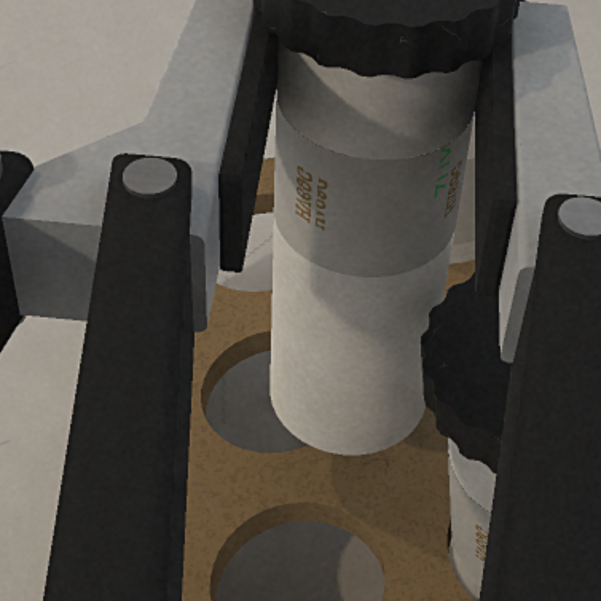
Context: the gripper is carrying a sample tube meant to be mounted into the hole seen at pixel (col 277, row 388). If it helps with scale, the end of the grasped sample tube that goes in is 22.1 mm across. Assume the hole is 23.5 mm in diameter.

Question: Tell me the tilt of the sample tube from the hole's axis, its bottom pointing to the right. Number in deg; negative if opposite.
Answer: -8

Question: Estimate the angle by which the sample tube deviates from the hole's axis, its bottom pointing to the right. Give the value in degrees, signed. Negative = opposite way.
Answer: -8

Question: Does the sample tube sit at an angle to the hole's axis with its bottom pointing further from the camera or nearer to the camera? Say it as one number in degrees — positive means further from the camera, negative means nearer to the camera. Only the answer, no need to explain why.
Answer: 1

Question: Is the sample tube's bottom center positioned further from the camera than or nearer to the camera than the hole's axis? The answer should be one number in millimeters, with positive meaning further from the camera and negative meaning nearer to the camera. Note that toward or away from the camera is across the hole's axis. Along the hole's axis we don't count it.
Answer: -11.0

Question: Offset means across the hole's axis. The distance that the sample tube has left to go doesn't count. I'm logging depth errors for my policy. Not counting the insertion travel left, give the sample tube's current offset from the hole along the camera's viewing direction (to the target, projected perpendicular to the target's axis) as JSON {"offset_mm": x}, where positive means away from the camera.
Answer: {"offset_mm": -11.0}
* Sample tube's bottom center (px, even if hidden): [348, 393]
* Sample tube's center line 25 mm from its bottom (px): [359, 272]
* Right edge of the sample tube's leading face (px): [417, 387]
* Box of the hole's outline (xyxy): [201, 329, 353, 453]
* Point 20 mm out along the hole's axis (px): [260, 300]
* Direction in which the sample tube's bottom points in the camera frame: [-0.04, 0.73, 0.68]
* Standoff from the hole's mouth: 10.2 mm
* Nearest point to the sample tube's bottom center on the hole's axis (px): [269, 345]
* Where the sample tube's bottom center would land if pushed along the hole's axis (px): [353, 436]
